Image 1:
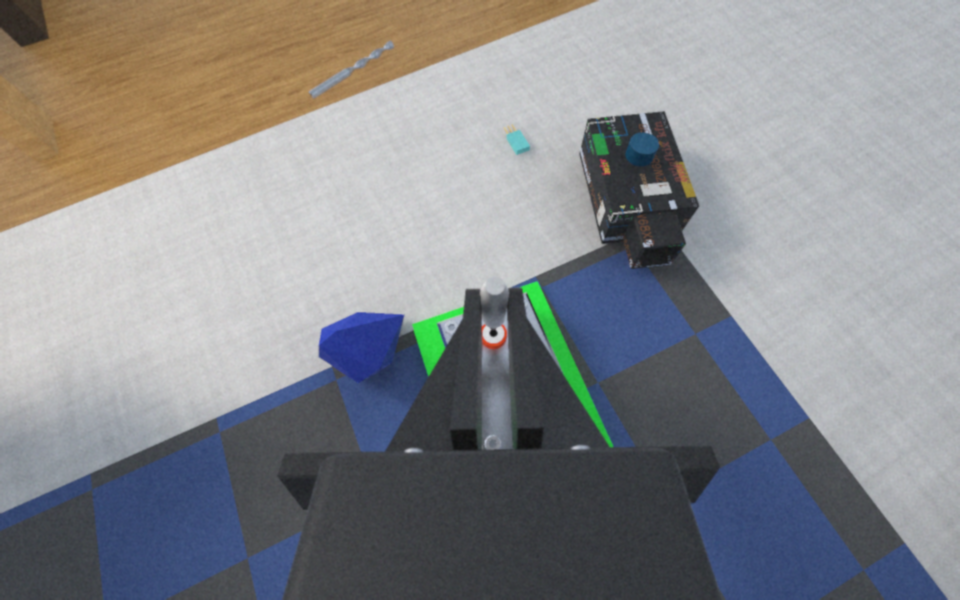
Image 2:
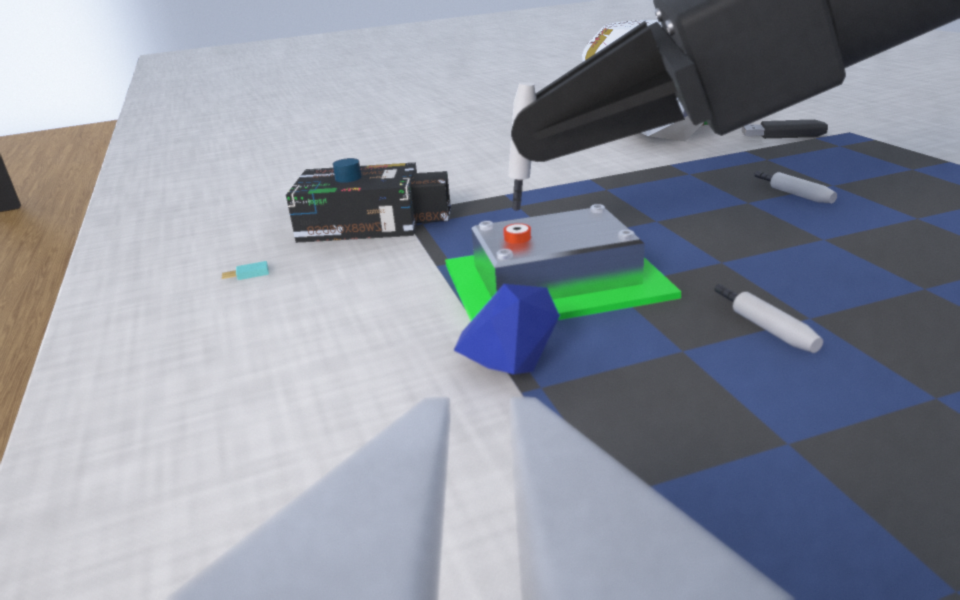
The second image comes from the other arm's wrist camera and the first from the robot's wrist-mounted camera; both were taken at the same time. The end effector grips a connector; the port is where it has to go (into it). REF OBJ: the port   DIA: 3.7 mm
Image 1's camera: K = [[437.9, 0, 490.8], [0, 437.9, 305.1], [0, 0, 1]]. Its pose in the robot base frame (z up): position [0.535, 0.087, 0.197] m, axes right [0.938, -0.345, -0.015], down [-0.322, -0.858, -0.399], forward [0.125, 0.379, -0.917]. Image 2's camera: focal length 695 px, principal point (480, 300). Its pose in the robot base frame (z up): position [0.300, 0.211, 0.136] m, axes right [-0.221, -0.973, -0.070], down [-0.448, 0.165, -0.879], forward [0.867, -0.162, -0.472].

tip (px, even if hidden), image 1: (493, 326)
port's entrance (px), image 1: (493, 333)
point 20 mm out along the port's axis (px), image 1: (492, 314)
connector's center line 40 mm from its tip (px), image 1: (494, 295)
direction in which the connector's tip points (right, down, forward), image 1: [-0.01, 0.28, 0.96]
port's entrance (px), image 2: (517, 228)
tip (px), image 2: (516, 209)
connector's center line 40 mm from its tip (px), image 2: (524, 108)
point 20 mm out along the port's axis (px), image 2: (514, 181)
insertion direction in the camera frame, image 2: [0.07, 0.88, 0.47]
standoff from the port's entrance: 8 mm
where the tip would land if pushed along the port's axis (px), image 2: (517, 228)
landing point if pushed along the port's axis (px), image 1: (493, 333)

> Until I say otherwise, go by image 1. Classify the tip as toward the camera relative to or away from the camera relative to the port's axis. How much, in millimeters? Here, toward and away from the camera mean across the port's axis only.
0 mm

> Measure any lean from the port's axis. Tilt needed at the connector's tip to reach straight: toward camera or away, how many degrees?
Toward, 7.1°

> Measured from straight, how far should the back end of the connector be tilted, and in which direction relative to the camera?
7.1°, away from the camera

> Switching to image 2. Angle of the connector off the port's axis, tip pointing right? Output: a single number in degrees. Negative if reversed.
-7.2

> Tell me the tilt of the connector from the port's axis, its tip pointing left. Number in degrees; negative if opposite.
7.2
